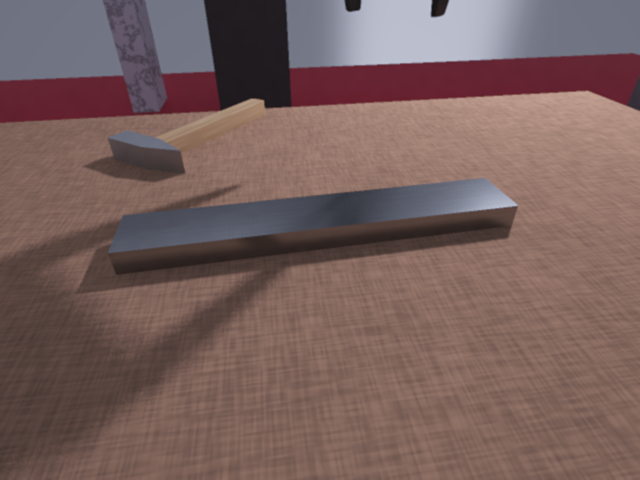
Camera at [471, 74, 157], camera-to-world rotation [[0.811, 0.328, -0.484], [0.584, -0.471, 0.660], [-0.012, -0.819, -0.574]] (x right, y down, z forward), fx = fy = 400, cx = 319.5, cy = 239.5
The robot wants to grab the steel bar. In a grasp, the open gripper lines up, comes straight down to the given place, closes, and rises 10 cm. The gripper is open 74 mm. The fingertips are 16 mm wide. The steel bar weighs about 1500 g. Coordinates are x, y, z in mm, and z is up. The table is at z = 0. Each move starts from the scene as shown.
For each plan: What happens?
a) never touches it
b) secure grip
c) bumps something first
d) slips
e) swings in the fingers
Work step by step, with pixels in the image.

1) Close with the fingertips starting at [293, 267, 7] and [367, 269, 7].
Open fingertips: [280, 204] and [367, 234]
Their height above the table: 7 mm
Way in: a finger hits the steel bar at [373, 218].
Answer: c

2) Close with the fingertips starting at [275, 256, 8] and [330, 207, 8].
Open fingertips: [252, 203] and [262, 262]
Their height above the table: 8 mm
Way in: clear.
The fingers overlap it by 9 mm from their tips.
Width at the pads: 44 mm
Once gripped, the pads press on it head-on.
Weight: about 1500 g
Center of mass: [322, 220], 46 mm horizontally from the middle of where it's gripped
That's more twist than the pads can resist.
Answer: e
